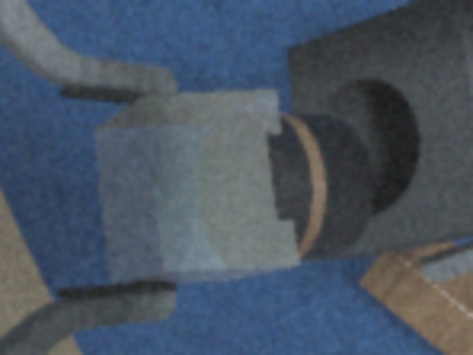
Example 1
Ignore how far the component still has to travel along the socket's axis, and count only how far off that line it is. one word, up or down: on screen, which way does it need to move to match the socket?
up
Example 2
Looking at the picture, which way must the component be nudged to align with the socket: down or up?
Up
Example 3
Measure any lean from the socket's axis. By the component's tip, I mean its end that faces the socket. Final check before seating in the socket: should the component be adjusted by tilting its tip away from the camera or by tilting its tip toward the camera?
It should be adjusted by tilting its tip 11° away from the camera.
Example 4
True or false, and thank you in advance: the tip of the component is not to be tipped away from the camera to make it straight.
False
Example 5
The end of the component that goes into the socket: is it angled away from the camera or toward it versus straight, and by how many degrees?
Toward the camera, 11°
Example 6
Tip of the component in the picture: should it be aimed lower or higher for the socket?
lower
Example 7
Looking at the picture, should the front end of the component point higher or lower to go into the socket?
lower
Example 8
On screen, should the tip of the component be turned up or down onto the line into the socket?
down
